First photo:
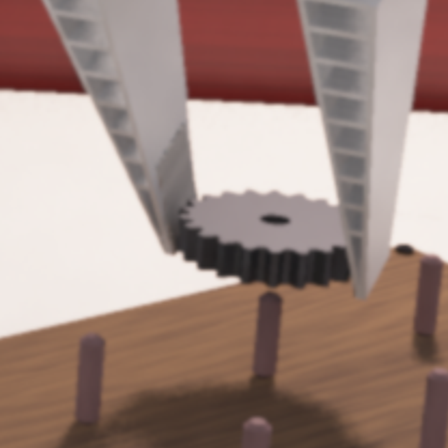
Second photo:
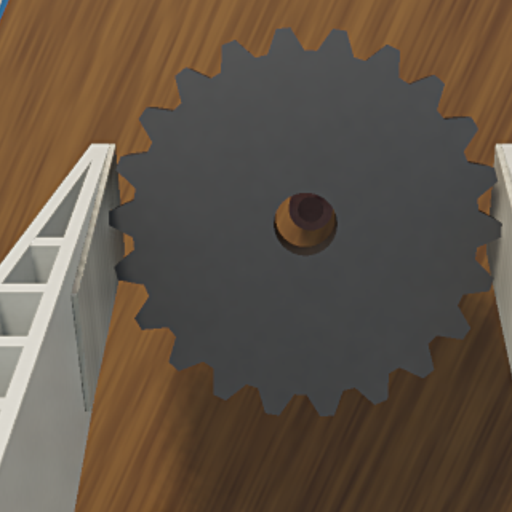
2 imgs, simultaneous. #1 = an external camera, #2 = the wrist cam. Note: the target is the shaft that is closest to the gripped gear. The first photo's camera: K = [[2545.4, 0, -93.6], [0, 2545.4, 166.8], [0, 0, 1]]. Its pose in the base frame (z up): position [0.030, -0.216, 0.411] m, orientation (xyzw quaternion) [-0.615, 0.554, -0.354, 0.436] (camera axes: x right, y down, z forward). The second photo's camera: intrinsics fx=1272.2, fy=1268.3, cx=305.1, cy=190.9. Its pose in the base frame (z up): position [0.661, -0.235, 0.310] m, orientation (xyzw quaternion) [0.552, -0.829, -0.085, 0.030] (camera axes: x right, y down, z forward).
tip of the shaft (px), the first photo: (271,293)
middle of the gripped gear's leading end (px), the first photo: (272,254)
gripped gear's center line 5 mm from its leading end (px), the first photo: (273,236)
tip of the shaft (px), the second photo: (310,209)
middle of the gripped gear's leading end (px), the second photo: (305,217)
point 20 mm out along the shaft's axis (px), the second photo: (311,223)
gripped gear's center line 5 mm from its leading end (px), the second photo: (305,220)
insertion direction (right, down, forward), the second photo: [0.00, -0.07, 1.00]
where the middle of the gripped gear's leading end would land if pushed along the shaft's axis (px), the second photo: (305,210)
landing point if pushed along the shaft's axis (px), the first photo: (268,293)
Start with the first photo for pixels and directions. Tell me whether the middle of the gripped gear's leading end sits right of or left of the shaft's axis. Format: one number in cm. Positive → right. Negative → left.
-0.07
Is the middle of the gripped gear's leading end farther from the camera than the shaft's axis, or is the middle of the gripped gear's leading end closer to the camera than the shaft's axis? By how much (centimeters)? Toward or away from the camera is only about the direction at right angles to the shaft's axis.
farther, 0.02 cm
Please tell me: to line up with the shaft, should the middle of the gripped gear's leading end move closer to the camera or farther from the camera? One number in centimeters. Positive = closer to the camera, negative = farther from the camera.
0.02
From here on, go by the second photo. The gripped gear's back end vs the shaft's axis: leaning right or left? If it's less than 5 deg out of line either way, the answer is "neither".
neither
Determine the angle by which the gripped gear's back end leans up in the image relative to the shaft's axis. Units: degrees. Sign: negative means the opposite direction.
0
